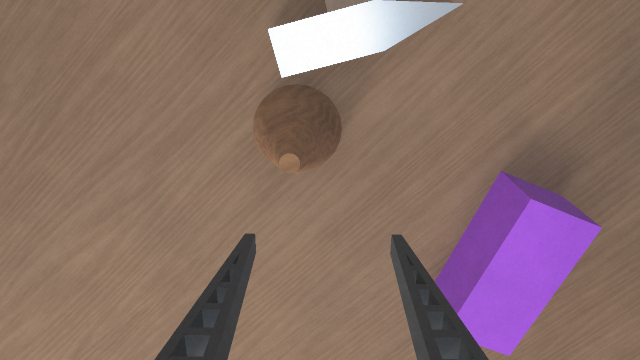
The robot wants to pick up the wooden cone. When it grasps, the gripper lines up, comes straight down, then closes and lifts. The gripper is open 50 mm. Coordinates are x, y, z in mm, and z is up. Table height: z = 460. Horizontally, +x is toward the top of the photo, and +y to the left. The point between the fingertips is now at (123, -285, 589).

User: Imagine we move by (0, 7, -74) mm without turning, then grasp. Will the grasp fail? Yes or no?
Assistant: Yes

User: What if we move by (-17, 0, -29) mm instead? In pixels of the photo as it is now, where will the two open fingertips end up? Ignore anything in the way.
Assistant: (267, 244) and (379, 245)

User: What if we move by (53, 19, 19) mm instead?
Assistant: (171, 114) and (345, 115)

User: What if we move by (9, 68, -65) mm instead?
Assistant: (137, 162) and (237, 163)

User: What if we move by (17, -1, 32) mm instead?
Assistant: (239, 247) and (413, 248)
